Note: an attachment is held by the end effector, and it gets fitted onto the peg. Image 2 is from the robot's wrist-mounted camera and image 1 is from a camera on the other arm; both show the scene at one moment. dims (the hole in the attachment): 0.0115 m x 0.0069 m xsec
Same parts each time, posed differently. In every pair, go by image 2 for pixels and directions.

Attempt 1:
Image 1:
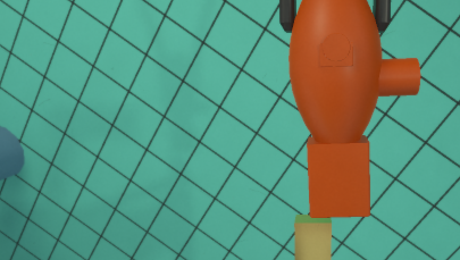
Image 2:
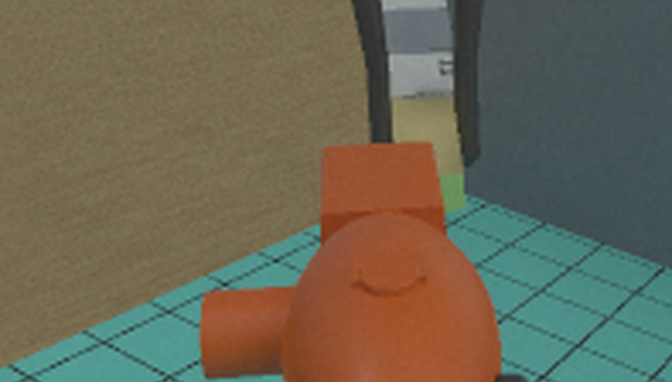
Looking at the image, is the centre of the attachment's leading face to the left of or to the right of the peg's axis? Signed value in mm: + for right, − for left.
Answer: -7

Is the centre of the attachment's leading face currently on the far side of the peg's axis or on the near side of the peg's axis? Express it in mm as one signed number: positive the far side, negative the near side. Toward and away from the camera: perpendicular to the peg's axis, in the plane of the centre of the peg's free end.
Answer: -5

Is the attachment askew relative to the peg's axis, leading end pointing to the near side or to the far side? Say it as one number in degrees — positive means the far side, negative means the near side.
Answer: -1

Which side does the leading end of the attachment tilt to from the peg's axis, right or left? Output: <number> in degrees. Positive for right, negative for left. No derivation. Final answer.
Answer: -2

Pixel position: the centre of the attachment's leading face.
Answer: (379, 178)

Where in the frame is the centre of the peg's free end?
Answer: (429, 193)

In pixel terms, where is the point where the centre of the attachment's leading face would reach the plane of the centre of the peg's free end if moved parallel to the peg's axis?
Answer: (379, 163)

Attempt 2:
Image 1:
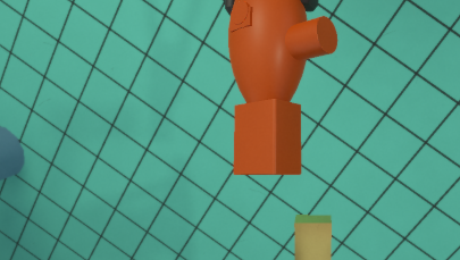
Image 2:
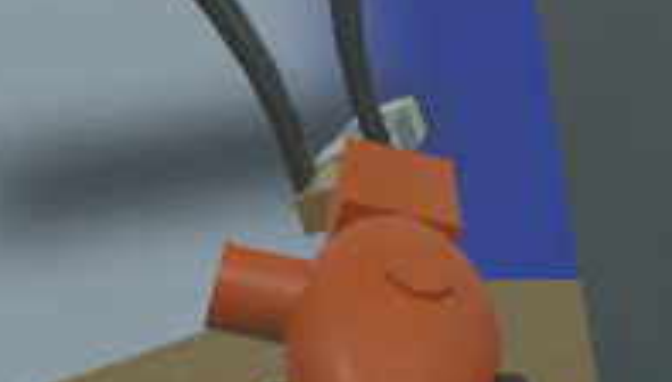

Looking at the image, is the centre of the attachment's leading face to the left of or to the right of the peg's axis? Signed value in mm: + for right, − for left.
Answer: 11

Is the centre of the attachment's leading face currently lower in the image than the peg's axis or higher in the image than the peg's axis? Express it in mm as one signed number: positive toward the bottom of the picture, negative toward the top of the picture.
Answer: -7

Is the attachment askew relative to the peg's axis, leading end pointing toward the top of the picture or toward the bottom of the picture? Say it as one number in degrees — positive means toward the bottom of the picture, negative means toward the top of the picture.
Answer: -15

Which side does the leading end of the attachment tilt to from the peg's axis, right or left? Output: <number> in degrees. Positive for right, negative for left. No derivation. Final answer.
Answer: -6

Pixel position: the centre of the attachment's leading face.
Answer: (391, 182)

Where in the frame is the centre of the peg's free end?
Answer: (331, 208)

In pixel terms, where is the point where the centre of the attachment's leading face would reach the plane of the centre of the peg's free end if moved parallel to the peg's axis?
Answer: (400, 165)

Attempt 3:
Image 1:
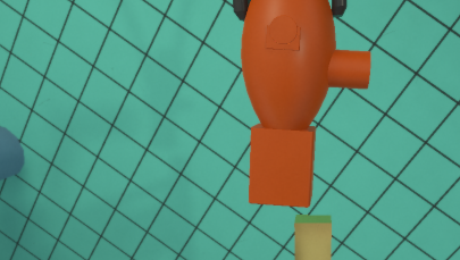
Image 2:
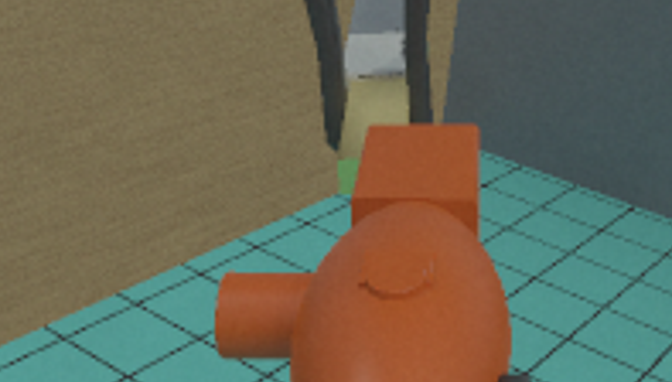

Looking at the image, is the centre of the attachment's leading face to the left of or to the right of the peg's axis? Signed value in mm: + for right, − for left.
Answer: 7

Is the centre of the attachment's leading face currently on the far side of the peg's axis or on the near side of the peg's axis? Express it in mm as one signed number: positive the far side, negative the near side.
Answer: -8

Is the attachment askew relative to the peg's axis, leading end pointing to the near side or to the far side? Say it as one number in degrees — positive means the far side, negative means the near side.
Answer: -3

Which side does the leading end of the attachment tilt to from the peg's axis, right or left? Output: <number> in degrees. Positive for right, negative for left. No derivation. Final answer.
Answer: 3

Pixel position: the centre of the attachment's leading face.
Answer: (424, 159)

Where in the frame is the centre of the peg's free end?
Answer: (372, 175)

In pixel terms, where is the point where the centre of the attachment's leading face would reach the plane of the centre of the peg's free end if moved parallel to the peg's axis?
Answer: (424, 132)

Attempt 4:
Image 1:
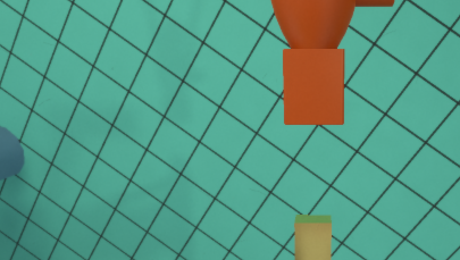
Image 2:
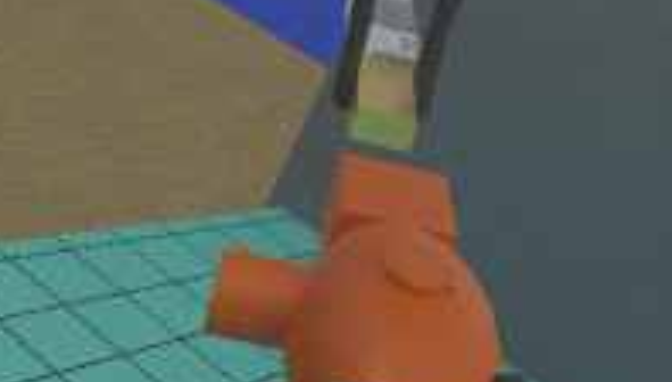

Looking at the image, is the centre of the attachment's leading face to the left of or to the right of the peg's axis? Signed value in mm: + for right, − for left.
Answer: 0

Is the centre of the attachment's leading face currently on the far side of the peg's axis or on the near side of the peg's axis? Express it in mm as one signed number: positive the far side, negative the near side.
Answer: 0

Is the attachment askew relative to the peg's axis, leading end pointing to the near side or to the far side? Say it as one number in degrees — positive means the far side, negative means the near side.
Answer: 0

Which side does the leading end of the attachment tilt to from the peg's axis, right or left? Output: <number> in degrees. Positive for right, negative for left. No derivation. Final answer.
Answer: 0

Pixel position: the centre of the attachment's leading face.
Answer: (384, 199)

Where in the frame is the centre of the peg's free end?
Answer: (384, 129)

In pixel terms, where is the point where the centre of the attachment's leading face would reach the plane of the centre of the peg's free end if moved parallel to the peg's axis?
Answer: (381, 129)

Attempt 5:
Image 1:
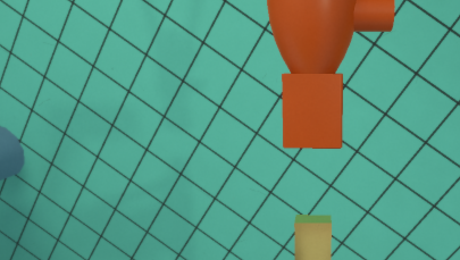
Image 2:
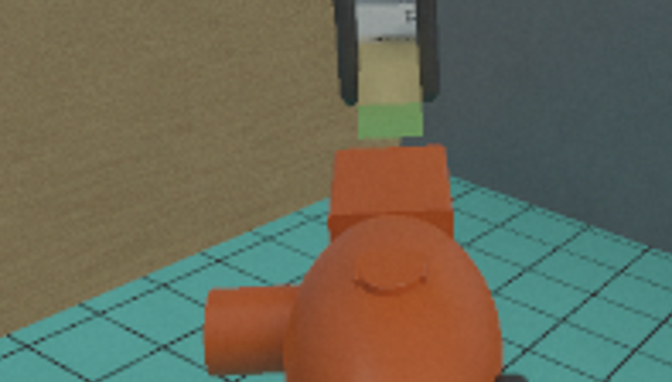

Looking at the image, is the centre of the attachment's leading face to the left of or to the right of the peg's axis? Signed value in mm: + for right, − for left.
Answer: 0

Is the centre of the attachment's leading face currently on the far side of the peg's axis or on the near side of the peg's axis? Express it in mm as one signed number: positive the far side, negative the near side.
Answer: 0

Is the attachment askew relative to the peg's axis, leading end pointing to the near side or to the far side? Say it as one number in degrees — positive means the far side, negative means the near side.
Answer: 0

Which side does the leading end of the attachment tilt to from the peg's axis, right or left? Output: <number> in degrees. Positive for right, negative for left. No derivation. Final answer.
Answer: 0

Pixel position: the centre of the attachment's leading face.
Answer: (391, 182)

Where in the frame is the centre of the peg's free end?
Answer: (390, 120)

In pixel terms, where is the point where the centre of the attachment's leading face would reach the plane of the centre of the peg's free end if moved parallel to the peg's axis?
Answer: (390, 120)
